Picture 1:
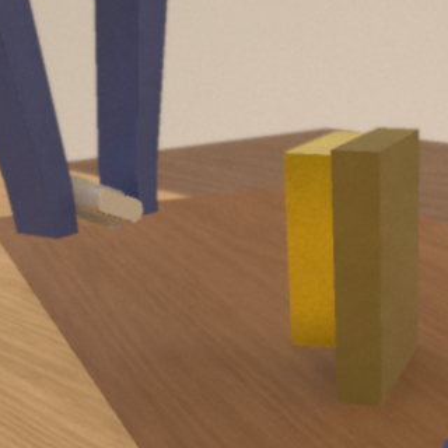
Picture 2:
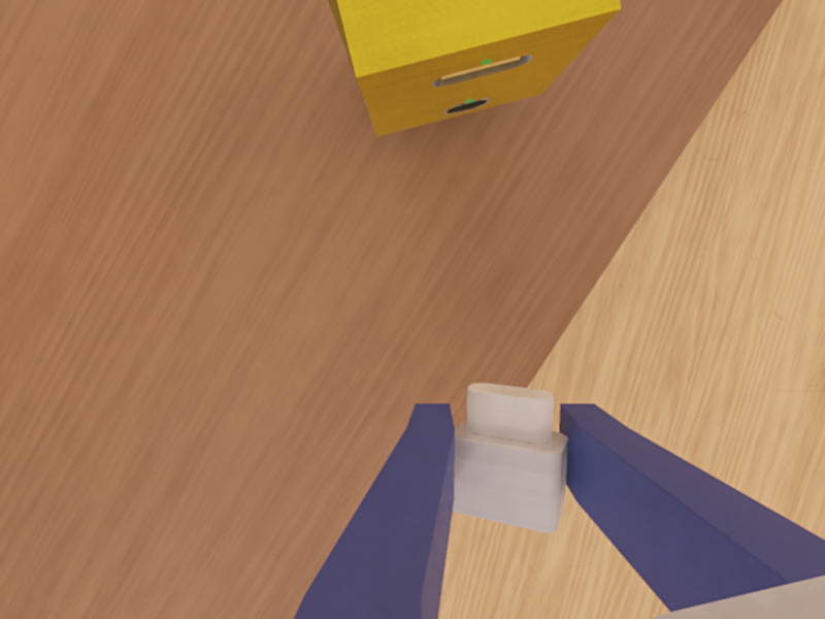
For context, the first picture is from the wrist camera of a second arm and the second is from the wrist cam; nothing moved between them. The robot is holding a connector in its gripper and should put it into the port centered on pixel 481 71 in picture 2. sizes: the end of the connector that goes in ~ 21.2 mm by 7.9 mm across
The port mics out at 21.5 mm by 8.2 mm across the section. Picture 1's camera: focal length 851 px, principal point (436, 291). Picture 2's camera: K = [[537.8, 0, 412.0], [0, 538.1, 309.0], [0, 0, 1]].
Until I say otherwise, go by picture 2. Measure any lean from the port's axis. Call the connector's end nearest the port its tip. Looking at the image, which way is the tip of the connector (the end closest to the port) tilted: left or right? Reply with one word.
right
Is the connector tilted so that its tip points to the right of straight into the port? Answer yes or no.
yes
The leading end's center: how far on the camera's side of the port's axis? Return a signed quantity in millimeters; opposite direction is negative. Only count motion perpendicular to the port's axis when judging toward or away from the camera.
-7.0
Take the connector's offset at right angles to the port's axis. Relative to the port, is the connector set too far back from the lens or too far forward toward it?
Too far back from the lens, 7.0 mm.
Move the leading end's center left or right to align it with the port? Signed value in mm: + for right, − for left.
9.5
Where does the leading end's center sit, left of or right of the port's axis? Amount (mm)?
9.5 mm left
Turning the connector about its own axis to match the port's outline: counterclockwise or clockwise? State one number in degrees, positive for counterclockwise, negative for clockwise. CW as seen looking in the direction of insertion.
-24
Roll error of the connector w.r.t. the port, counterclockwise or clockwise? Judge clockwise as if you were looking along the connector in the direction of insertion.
counterclockwise
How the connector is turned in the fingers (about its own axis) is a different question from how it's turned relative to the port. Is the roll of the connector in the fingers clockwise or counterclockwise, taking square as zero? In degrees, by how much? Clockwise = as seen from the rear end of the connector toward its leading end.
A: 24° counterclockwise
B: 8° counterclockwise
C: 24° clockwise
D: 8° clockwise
A
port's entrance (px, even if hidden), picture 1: (312, 198)
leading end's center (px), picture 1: (121, 206)
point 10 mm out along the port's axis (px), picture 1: (282, 196)
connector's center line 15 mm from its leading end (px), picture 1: (89, 202)
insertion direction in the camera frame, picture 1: [0.98, 0.07, -0.18]
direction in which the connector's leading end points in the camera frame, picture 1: [0.91, 0.13, -0.40]
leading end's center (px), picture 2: (509, 390)
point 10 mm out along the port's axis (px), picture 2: (492, 119)
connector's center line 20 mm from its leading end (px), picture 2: (507, 467)
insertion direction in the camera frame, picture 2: [-0.24, -0.96, -0.13]
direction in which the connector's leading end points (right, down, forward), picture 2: [0.00, -0.99, -0.15]
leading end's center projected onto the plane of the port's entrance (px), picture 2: (441, 91)
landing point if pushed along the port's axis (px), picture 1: (321, 217)
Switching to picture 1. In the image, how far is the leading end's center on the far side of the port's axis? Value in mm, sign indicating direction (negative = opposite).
10.0
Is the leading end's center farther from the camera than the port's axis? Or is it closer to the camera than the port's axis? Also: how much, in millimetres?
10.0 mm farther
